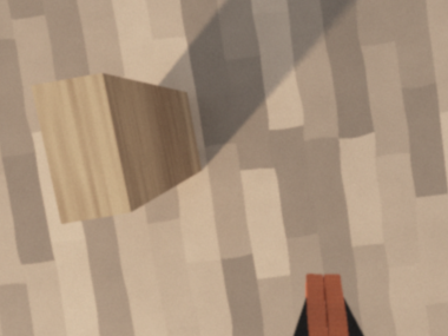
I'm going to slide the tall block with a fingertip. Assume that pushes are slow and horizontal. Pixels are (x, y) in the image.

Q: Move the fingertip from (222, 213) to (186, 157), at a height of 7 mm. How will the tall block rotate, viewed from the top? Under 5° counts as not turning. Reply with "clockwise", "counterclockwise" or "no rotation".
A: no rotation
